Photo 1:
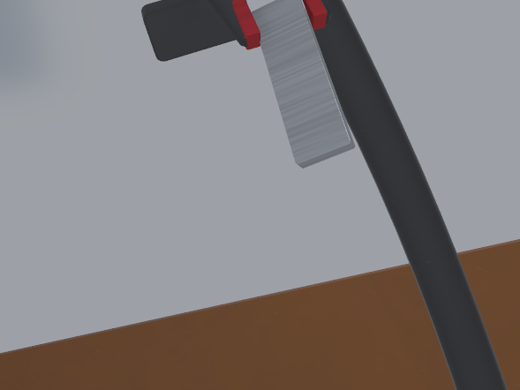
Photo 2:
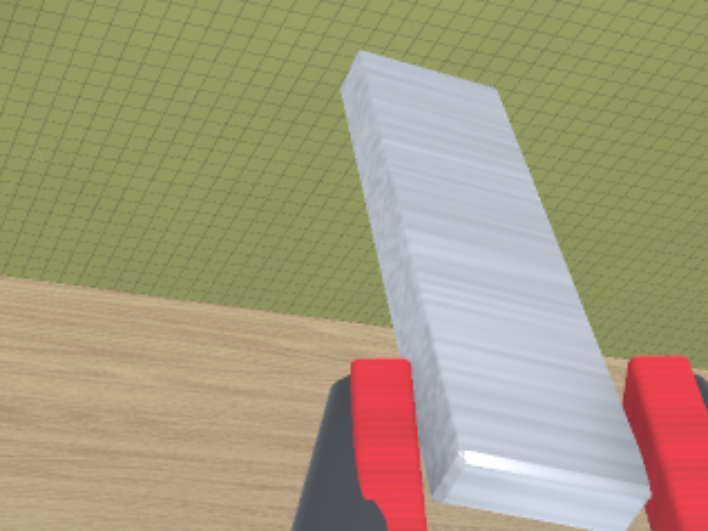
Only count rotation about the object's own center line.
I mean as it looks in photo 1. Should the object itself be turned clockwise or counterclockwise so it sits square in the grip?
Clockwise

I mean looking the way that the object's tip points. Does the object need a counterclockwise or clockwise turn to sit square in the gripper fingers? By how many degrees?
Counterclockwise, 22°

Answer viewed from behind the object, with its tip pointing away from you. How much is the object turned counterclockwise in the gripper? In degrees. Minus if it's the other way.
-22
